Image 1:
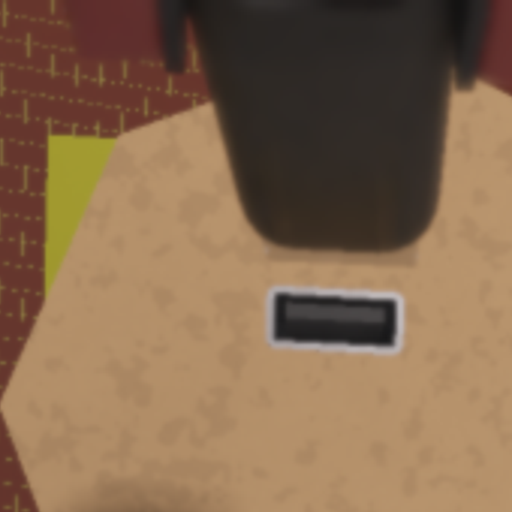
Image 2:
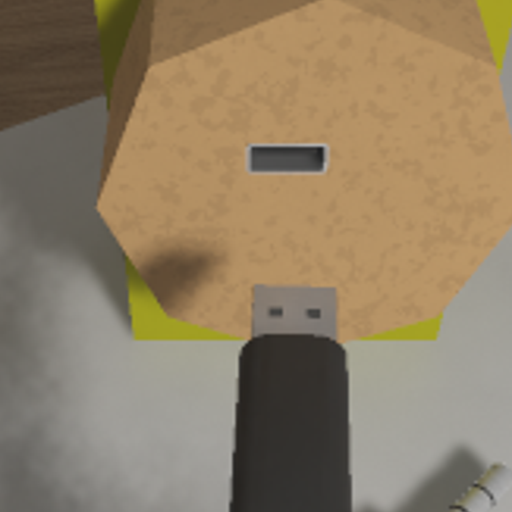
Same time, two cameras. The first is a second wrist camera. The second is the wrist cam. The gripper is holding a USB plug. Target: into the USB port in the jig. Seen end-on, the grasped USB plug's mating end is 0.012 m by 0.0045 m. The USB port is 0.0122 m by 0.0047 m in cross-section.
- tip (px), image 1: (343, 236)
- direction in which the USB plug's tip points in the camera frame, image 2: [0.05, -0.79, 0.61]
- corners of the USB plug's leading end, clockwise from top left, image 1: (269, 203), (419, 210), (417, 268), (267, 261)
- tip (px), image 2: (294, 296)
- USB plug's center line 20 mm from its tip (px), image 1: (336, 150)
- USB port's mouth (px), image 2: (287, 158)
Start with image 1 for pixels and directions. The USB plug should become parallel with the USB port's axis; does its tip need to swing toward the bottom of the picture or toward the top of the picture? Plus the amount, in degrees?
0°
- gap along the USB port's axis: 32 mm
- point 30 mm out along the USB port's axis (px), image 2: (294, 283)
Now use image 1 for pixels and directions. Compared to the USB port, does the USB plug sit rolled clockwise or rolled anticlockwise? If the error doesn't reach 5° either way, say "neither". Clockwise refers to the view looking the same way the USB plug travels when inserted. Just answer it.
neither
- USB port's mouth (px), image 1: (335, 320)
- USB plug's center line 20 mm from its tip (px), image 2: (292, 400)
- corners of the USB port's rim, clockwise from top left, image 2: (250, 146), (325, 146), (323, 170), (249, 170)
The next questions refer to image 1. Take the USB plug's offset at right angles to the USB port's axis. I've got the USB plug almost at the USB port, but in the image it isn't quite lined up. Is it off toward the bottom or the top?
bottom
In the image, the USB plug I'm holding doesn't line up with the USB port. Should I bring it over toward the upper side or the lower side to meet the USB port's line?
upper
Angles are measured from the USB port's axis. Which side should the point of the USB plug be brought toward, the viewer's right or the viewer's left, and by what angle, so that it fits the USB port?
The viewer's left, 3°
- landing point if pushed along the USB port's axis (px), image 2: (286, 163)
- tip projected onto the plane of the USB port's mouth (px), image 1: (334, 329)
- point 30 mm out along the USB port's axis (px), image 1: (343, 230)
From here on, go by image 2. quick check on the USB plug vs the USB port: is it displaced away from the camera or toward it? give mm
away from the camera, 1 mm
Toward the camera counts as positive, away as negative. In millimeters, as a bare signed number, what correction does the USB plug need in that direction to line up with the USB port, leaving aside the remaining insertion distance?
1
